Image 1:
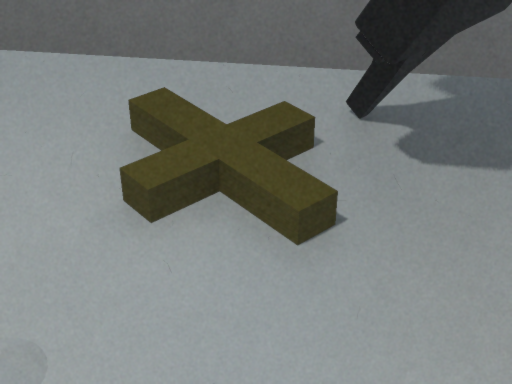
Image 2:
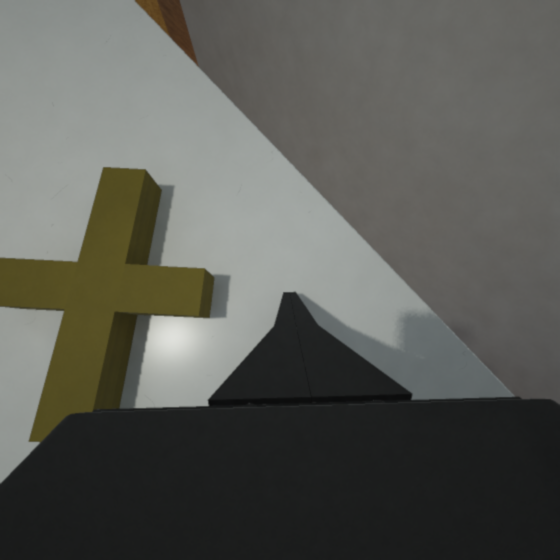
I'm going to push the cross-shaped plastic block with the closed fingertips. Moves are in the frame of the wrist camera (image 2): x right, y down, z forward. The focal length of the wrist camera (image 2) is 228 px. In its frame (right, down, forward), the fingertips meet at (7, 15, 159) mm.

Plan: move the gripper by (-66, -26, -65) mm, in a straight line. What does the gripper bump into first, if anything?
Nothing
